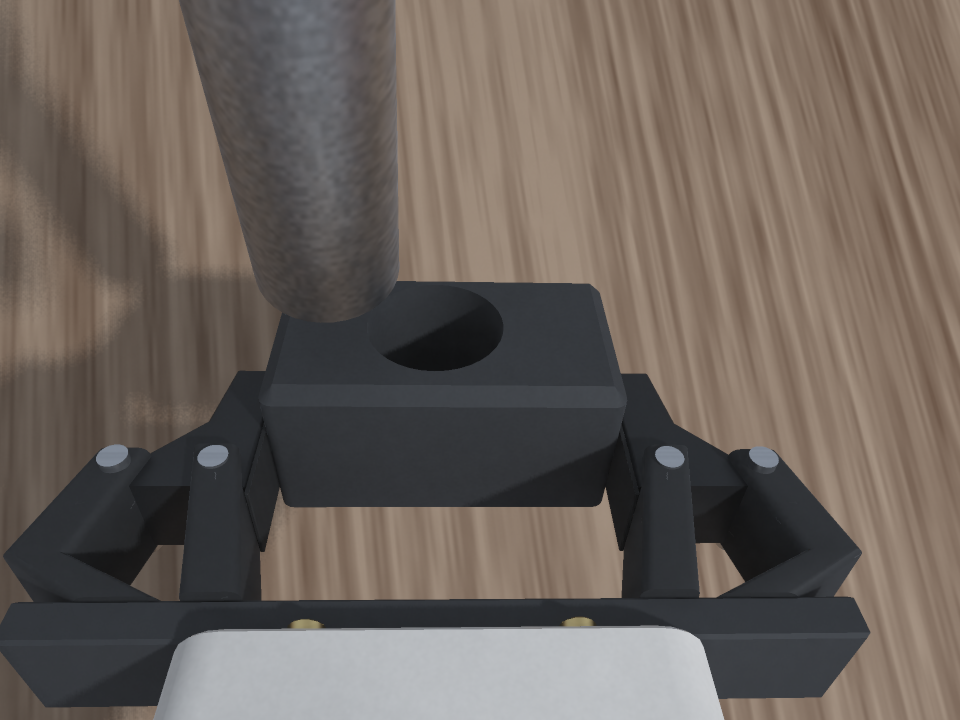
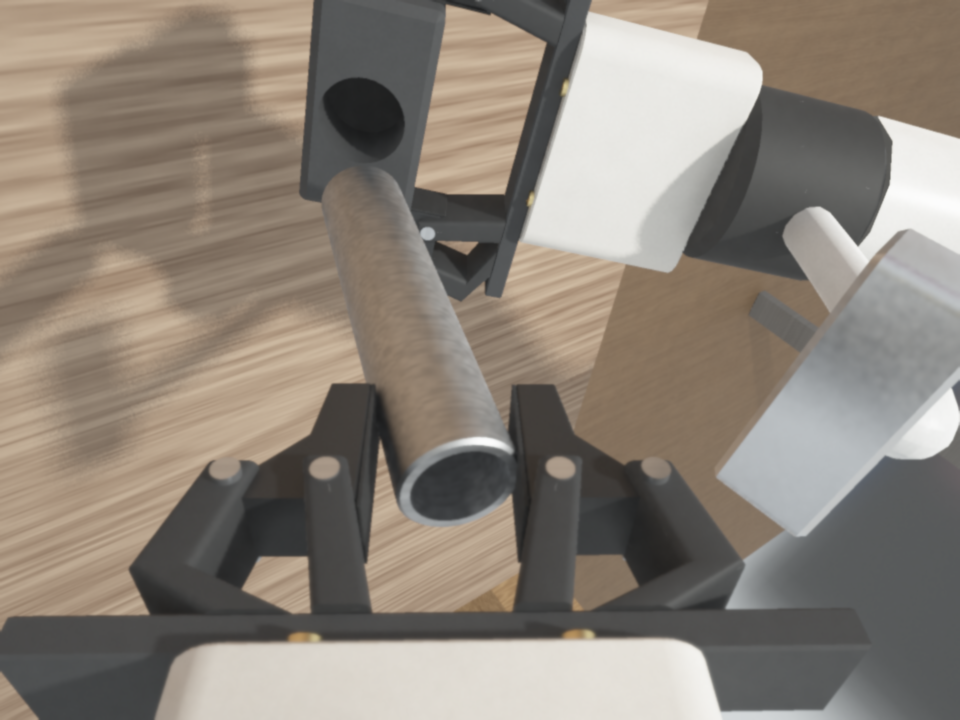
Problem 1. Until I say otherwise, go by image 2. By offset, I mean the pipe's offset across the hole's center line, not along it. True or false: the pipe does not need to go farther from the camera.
True
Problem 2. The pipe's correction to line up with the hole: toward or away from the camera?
Toward
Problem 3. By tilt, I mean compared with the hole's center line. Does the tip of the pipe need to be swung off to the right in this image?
Yes.
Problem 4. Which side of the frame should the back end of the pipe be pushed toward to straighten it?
Left
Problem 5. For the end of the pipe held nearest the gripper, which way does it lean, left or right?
right
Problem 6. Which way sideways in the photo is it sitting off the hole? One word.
right
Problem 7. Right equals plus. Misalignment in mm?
4.9 mm
